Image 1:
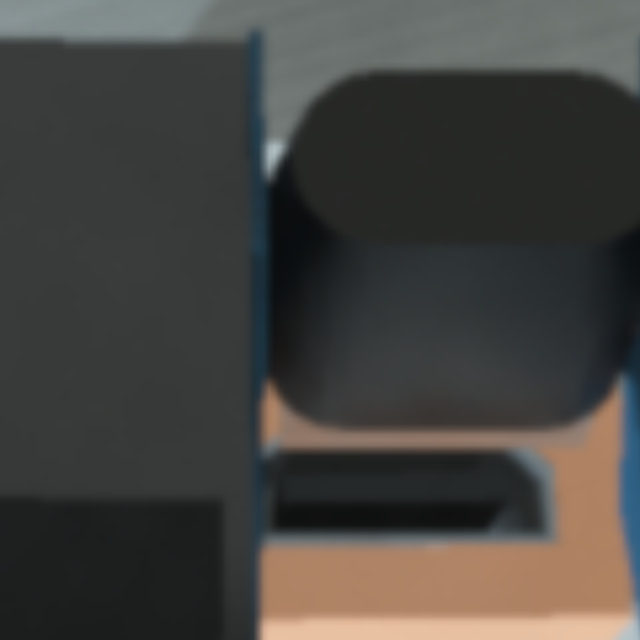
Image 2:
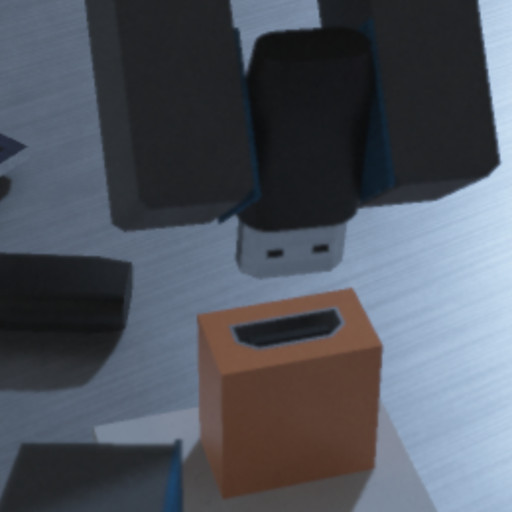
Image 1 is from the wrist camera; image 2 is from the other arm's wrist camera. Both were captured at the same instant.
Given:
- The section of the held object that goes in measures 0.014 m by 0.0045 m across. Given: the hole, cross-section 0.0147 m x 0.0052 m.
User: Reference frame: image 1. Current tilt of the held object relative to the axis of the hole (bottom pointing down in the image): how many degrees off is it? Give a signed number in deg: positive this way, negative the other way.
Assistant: 2
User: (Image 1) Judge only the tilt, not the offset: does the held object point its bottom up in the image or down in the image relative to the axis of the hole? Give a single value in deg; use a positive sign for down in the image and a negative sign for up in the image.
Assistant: 2
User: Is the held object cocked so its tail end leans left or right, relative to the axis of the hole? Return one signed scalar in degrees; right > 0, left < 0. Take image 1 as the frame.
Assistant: -3
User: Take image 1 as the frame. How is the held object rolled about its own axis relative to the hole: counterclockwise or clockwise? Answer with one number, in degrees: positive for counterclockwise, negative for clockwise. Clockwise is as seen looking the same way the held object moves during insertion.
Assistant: -1
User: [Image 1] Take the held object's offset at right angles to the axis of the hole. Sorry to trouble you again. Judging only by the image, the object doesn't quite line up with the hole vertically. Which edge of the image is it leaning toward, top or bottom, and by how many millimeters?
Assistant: Top, 1.2 mm
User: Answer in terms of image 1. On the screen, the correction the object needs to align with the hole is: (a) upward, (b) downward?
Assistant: (b) downward
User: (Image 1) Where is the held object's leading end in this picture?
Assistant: (430, 401)
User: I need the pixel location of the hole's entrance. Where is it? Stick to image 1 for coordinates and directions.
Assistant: (397, 483)
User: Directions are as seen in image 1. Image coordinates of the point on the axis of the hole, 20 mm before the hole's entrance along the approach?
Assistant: (443, 383)
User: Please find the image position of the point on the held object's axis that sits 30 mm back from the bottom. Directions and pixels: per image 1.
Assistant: (472, 191)
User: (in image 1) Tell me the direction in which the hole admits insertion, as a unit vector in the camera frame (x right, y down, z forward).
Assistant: [-0.07, 0.42, 0.90]
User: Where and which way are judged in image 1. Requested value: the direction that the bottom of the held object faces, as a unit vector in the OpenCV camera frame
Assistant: [-0.02, 0.46, 0.89]
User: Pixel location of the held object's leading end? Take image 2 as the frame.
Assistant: (290, 265)
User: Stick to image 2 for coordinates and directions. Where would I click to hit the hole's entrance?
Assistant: (289, 329)
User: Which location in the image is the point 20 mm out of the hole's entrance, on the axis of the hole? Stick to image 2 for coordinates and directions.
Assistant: (291, 211)
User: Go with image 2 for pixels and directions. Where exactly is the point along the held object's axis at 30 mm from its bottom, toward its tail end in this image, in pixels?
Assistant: (310, 73)
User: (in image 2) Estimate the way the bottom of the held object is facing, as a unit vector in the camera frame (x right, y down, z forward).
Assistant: [-0.09, 0.78, 0.62]
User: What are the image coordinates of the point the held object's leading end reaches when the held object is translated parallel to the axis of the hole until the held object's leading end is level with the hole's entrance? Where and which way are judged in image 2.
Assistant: (289, 335)
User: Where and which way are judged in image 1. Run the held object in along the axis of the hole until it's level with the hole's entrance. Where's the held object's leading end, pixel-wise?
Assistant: (404, 460)
